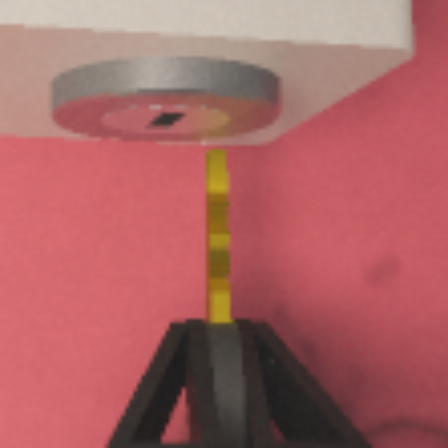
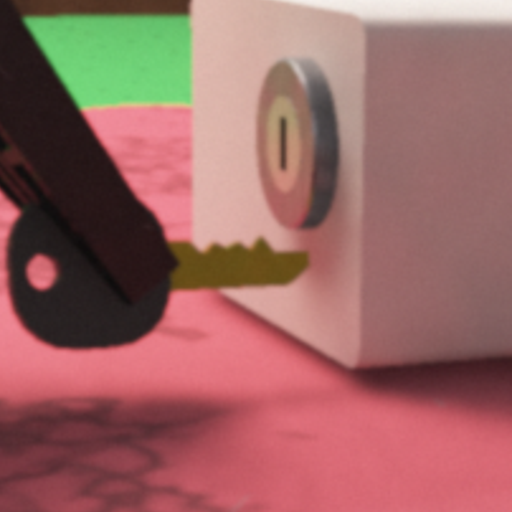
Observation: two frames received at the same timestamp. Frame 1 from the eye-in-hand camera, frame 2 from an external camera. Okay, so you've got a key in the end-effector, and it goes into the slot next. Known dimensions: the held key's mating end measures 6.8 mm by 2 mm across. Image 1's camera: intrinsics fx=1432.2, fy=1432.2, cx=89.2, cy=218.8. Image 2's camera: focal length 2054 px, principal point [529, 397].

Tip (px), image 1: [216, 151]
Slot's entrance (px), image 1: [165, 119]
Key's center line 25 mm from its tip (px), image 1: [219, 380]
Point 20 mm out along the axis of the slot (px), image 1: [167, 321]
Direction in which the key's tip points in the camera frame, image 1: [0.00, -0.99, 0.15]
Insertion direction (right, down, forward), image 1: [0.00, -0.99, 0.15]
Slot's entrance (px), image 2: [283, 144]
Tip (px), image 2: [306, 258]
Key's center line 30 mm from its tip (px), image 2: [80, 270]
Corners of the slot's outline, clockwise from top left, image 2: [280, 115], [286, 118], [286, 172], [280, 169]
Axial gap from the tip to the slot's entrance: 0.1 mm
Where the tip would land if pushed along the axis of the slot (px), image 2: [307, 258]
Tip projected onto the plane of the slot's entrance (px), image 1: [216, 150]
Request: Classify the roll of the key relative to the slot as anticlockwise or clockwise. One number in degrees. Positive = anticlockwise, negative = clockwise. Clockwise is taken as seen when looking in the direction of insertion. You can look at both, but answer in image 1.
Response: 12
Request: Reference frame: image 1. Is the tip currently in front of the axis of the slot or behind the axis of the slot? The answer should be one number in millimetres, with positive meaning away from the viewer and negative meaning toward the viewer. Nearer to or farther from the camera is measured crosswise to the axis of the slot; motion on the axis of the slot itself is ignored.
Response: 15.9
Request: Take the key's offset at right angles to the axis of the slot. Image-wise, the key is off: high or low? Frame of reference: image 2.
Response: Low
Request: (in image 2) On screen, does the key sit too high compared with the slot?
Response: No
